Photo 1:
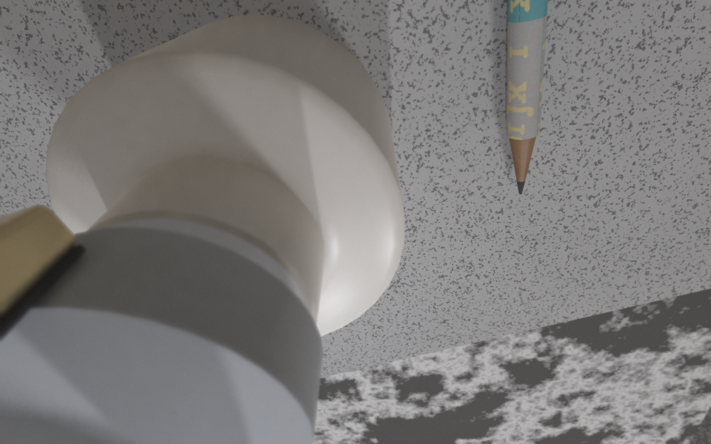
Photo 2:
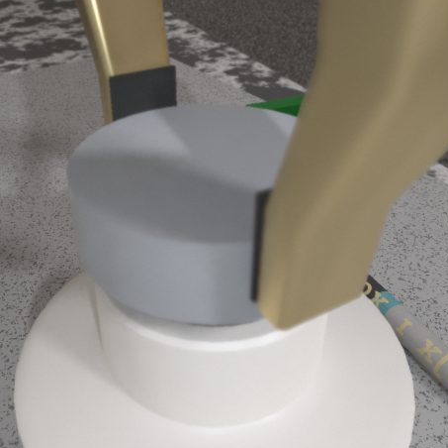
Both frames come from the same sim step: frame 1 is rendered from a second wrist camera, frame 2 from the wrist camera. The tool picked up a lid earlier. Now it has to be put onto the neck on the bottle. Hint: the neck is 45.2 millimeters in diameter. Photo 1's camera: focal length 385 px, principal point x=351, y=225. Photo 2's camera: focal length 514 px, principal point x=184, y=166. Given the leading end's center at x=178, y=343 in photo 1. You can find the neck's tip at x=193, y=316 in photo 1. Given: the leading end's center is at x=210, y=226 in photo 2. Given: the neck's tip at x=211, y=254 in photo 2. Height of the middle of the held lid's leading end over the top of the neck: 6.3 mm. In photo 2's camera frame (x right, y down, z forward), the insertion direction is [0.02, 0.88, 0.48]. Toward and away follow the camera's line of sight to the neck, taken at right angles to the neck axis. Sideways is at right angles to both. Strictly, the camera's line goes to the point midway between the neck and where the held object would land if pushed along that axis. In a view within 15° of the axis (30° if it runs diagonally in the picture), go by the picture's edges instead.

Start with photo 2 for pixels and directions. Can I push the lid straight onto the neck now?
Yes. It's lined up and straight, so slide it straight on.
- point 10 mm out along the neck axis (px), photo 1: x=171, y=363
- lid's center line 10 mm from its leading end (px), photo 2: x=211, y=180
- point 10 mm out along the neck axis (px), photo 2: x=212, y=210
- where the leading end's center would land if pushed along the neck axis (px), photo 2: x=210, y=253
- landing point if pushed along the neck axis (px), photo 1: x=192, y=315
